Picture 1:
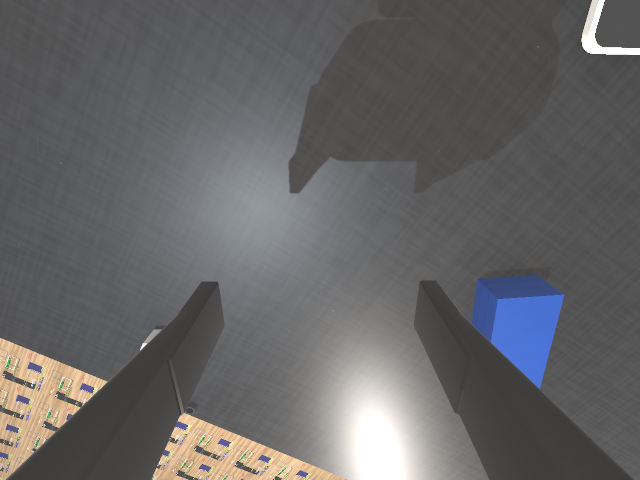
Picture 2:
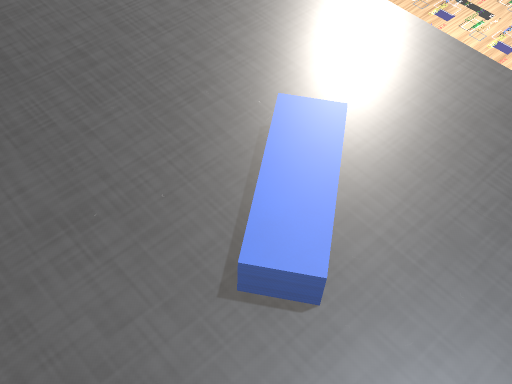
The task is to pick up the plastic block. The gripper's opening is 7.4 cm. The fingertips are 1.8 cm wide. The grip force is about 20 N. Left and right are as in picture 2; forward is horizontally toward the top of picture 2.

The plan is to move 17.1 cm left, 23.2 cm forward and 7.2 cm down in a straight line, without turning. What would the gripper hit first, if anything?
Nothing
